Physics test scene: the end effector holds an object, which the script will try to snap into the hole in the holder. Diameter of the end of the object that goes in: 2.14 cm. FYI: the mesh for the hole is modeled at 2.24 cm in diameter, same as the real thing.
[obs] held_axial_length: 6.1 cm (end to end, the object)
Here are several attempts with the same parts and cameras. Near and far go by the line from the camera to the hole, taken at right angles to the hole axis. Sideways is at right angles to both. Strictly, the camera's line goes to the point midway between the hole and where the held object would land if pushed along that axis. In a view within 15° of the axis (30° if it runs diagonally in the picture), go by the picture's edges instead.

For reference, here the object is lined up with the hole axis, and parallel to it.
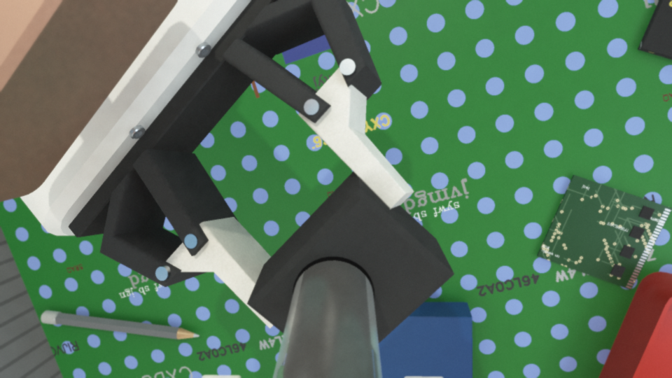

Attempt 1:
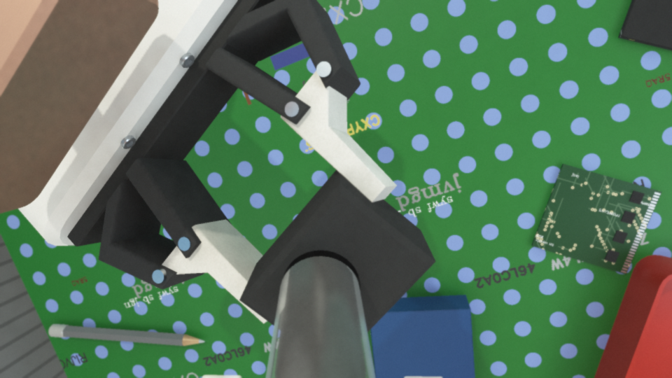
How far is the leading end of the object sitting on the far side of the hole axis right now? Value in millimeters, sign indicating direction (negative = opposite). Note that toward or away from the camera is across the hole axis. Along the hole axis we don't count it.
-1.9
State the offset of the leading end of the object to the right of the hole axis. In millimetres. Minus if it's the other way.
-0.3
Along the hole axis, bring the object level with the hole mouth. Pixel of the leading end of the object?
(321, 280)

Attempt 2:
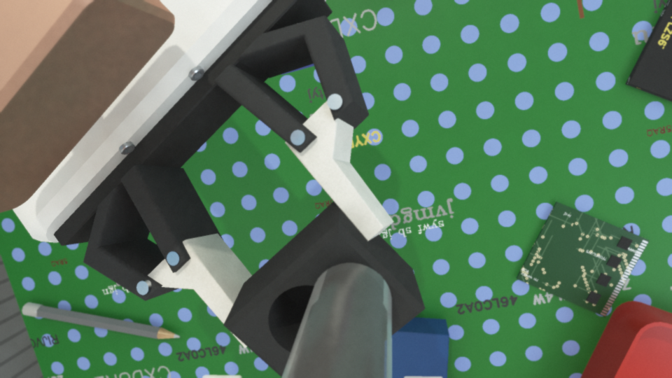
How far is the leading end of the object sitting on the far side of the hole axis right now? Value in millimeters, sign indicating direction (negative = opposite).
-9.6
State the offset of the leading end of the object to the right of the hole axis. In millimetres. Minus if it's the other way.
11.6
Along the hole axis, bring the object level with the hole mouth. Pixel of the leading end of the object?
(351, 293)

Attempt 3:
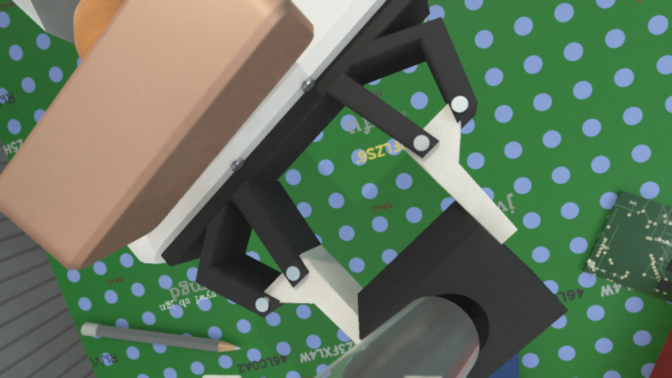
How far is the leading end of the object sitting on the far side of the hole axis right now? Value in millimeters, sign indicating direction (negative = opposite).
-4.3
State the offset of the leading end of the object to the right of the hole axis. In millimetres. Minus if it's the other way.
-3.1
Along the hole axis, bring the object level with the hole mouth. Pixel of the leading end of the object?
(433, 320)

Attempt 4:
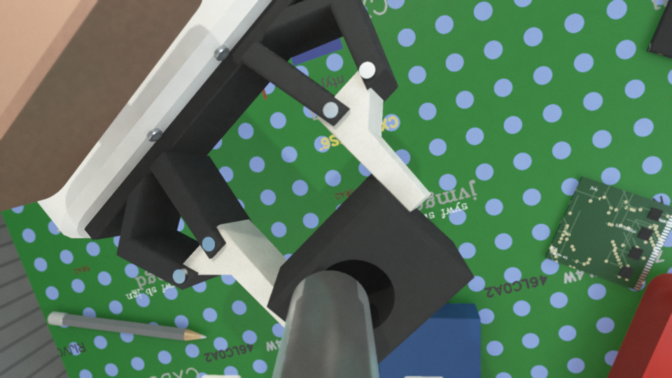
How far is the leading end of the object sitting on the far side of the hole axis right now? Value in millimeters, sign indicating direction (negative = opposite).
2.4
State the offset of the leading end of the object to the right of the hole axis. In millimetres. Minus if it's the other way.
-6.5
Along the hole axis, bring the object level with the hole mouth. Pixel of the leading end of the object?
(329, 304)

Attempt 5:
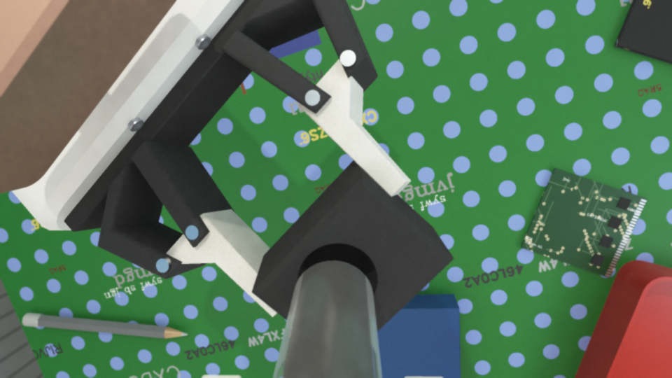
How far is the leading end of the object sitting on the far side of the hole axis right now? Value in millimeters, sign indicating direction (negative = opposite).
2.3
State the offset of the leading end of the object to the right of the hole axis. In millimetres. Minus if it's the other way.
-1.3
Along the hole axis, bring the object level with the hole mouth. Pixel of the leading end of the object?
(333, 288)

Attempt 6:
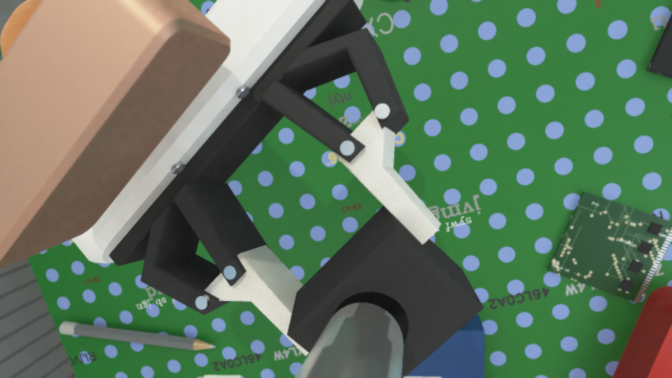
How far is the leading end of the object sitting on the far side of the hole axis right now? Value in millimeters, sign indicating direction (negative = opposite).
-0.5
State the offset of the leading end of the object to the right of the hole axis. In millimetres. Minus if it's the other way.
-1.9
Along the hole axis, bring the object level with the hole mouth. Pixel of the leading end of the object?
(363, 325)

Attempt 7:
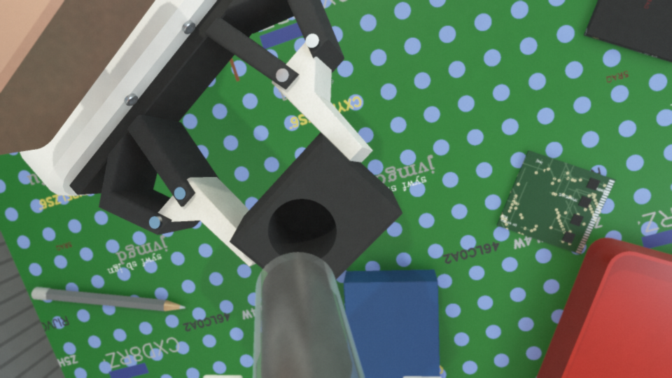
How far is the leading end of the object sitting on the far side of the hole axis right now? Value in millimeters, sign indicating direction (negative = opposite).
5.0
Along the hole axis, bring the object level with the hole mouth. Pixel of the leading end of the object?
(302, 246)
